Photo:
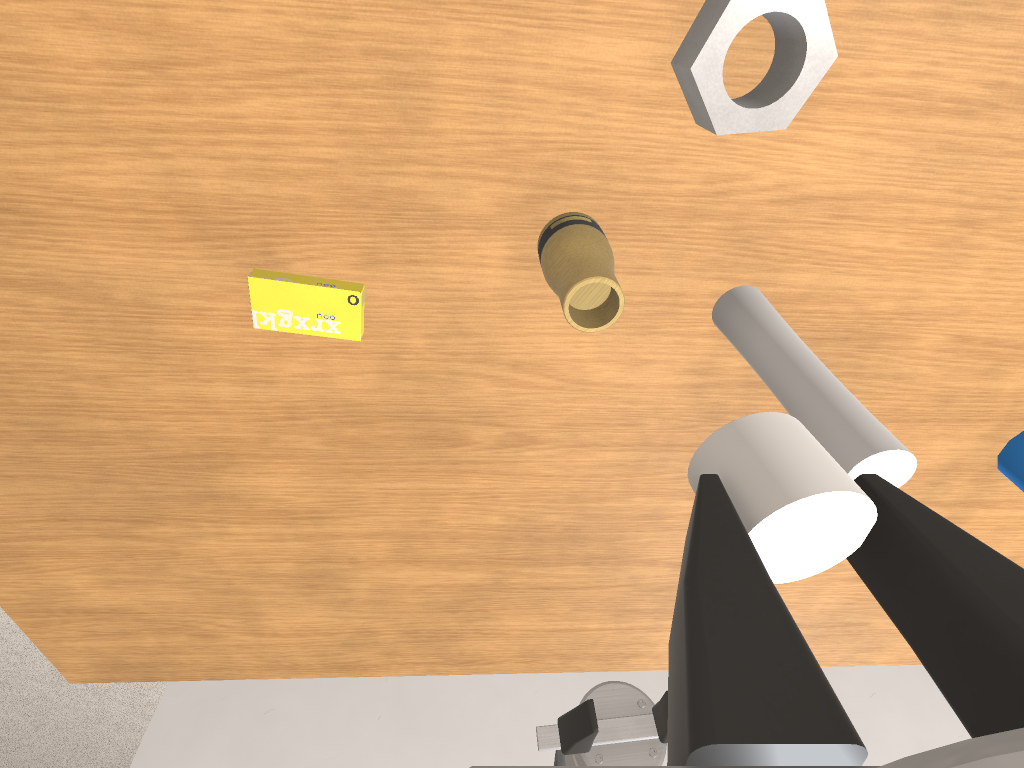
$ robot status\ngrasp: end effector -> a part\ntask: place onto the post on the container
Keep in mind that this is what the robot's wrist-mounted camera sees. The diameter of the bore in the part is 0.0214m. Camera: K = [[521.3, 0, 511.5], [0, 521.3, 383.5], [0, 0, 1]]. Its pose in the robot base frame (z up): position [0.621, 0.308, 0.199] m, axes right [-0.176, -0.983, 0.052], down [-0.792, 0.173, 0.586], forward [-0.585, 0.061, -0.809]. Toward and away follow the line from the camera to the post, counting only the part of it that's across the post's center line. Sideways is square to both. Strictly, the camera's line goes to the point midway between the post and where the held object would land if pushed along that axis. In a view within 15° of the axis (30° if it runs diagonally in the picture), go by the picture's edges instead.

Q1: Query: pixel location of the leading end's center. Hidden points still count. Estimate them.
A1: (746, 458)
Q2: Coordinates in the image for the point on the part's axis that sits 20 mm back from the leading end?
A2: (804, 540)
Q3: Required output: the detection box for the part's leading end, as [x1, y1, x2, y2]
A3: [687, 411, 805, 500]
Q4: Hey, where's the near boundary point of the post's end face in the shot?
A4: (581, 281)
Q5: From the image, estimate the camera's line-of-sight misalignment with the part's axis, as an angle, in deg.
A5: 53.5°
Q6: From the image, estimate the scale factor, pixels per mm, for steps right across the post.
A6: 3.2
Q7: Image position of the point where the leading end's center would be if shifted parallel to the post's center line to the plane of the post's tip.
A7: (649, 294)
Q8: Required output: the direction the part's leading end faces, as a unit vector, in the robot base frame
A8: [0.02, 0.08, -1.00]
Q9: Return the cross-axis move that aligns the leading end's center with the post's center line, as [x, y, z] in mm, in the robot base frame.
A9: [-0.4, 17.5, 0.0]
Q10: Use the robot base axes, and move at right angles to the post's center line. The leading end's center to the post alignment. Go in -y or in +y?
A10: +y
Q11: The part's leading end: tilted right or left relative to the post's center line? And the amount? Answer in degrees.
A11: left, 4.3°
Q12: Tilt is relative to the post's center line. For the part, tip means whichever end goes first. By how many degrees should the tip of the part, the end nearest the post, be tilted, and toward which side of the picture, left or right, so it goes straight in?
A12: 4.3° to the right
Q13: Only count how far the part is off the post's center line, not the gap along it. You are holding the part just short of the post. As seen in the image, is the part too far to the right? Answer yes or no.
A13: Yes
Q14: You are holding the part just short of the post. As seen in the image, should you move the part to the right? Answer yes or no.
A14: No
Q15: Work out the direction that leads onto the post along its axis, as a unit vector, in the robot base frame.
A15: [0.00, 0.00, -1.00]
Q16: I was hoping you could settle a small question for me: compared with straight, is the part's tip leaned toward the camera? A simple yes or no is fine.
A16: Yes
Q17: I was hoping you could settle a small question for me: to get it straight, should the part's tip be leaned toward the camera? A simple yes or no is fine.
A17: No
